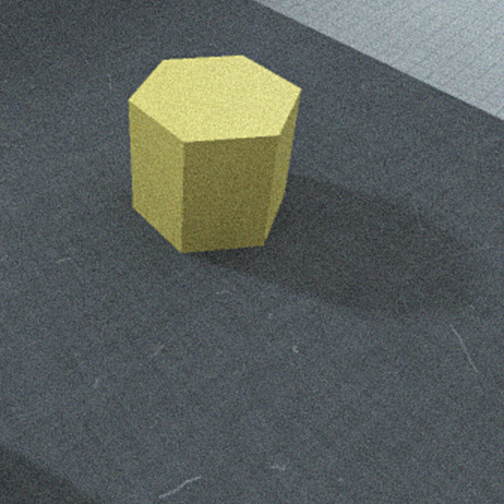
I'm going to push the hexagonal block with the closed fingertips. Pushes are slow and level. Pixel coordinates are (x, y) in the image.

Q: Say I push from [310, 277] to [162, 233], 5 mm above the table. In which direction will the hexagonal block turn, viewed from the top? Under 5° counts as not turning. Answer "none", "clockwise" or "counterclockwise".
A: clockwise
